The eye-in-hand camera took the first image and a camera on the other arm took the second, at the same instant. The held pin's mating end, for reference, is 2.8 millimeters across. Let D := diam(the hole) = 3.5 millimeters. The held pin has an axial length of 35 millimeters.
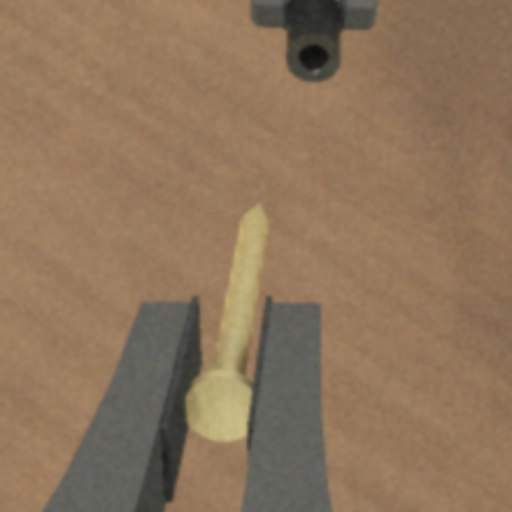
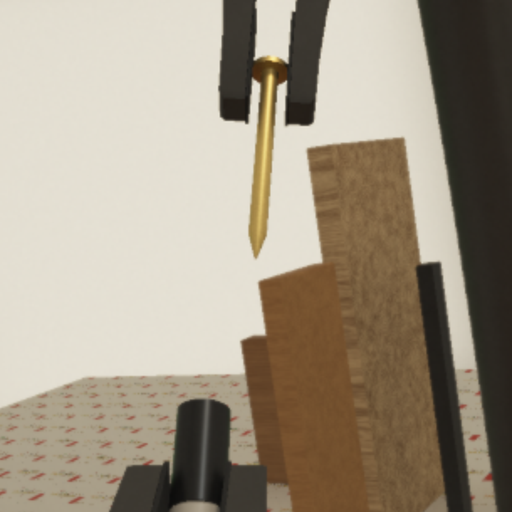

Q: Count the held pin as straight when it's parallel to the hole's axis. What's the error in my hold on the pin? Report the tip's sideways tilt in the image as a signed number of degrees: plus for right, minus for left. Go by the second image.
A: -2°

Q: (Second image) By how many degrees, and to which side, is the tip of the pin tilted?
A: 2° to the left

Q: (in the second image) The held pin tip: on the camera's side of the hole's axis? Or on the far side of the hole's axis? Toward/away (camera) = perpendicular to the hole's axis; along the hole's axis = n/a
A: Far side

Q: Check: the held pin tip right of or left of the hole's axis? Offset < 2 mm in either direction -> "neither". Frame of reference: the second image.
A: Right

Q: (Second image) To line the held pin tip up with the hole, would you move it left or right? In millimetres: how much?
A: Left, 5.9 mm

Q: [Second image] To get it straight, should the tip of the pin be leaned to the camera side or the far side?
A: Lean it 8° to the camera side.

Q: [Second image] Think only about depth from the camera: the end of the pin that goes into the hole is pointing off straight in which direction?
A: Away from the camera
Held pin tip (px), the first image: (258, 205)
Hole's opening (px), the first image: (313, 58)
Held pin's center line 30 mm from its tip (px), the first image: (229, 370)
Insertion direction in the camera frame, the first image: [-0.02, -0.49, 0.87]
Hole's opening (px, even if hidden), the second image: (204, 411)
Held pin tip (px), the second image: (255, 258)
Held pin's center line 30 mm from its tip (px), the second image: (268, 95)
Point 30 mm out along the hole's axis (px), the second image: (216, 225)
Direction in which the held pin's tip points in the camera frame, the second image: [-0.05, 0.88, -0.48]
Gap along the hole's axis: 26.6 mm
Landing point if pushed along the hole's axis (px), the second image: (250, 424)
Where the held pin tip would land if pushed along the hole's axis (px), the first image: (266, 80)

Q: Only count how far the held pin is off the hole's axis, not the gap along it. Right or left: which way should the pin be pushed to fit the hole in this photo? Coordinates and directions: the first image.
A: It should be pushed to the right.

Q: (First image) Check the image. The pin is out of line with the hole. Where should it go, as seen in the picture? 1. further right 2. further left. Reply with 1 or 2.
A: 1
